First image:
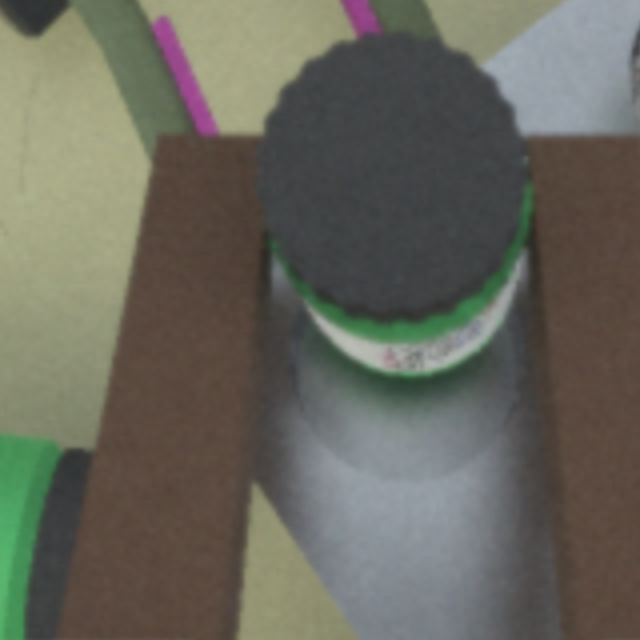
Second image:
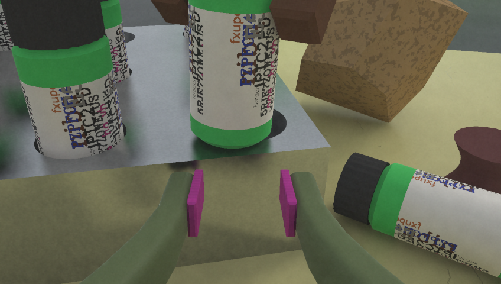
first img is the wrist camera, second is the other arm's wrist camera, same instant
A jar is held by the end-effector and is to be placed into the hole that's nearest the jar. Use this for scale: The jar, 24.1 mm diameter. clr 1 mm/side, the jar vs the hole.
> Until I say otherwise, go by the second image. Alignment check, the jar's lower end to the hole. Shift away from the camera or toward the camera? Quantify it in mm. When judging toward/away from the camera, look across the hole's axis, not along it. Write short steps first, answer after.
Bottom at (230, 131), hole at (245, 121)
Gap along the axis ≈ 0.8 mm
Pushed straight in, it lands at (230, 133)
Its miss has a component of 12.7 px toward the camera
Scale that way ≈ 1.54 px/mm
Offset = 12.7 / 1.54 = 8.2 mm
Final answer: 8.2 mm away
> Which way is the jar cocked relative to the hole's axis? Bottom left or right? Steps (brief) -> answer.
Bottom at (230, 131)
30 mm back along its center line: (234, 32)
If it were straight, that would be at (229, 32)
The difference has a component of 4.8 px right
At about 3.77 px/mm, that's 4.8 / 3.77 = 1.3 mm
Its back end leans asin(1.3 / 30) = 2° that way, so its bottom points left
Final answer: Left
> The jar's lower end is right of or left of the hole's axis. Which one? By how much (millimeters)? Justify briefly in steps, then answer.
Bottom at (230, 131), hole at (245, 121)
Gap along the axis ≈ 0.8 mm
Pushed straight in, it lands at (230, 133)
Its miss has a component of 15.0 px left
Scale that way ≈ 3.22 px/mm
Offset = 15.0 / 3.22 = 4.7 mm
Final answer: 4.7 mm left
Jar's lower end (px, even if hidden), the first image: (410, 262)
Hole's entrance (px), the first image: (407, 352)
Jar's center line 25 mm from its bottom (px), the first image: (403, 228)
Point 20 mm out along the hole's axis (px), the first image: (407, 328)
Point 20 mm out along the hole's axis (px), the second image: (246, 61)
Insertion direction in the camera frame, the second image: [-0.01, 0.86, 0.50]
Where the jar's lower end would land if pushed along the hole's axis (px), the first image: (410, 263)
